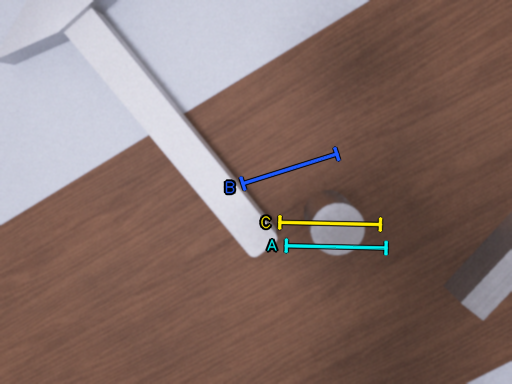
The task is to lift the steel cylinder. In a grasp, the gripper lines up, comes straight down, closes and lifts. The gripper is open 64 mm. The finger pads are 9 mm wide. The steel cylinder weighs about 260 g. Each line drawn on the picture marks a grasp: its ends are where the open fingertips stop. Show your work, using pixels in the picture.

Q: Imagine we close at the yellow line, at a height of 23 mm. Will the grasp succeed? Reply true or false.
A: Open fingertips: [279, 222] and [380, 224]
Way in: clear.
The fingers overlap it by 20 mm from their tips.
Width at the pads: 31 mm
Once gripped, the pads press on it head-on.
Weight: about 260 g
Center of mass: [331, 220], 2 mm horizontally from the middle of where it's gripped
The pads can hold that.
Answer: true
